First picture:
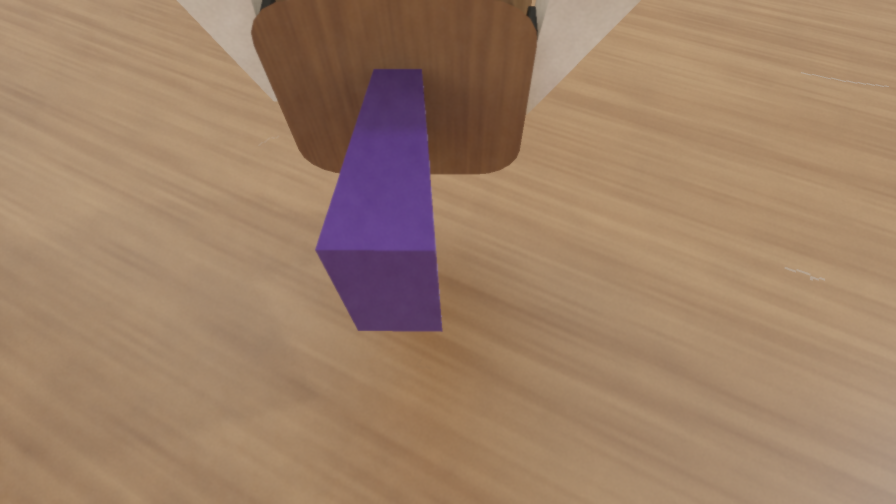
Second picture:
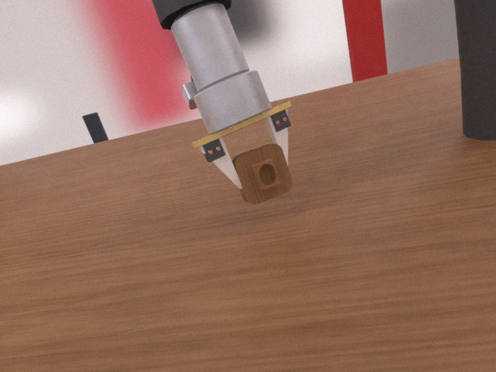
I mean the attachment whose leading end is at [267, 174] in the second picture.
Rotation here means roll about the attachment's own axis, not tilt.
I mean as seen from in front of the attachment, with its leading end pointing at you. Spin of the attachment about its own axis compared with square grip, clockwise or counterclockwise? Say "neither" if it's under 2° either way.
Clockwise
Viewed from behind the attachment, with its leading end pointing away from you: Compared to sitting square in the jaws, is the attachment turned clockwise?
No
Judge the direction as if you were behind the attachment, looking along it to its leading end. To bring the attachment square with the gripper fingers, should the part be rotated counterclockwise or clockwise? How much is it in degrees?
5° clockwise
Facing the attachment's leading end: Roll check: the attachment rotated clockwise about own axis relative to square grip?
Yes
